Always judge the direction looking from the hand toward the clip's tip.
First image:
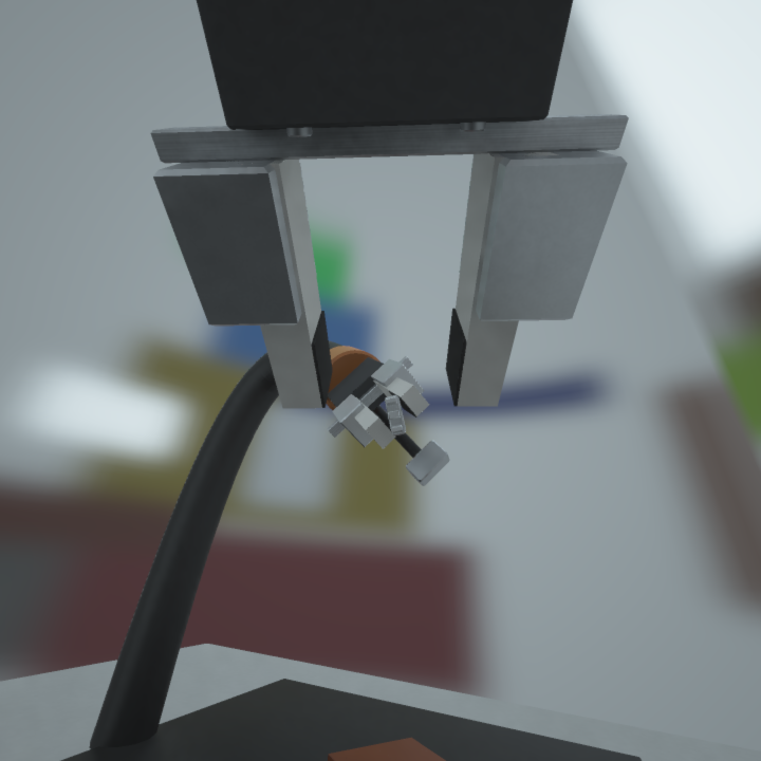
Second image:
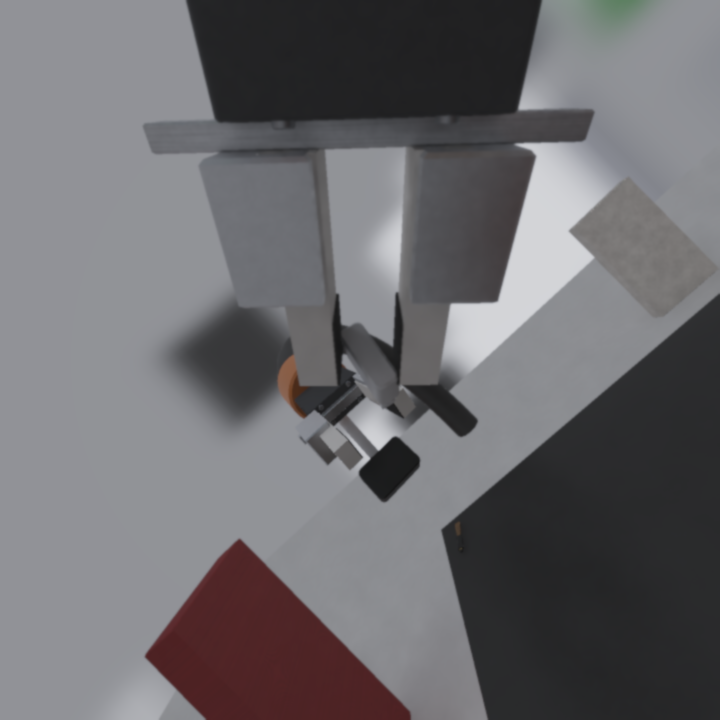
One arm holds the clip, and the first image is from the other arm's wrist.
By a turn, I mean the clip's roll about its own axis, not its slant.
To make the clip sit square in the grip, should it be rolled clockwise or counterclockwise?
clockwise
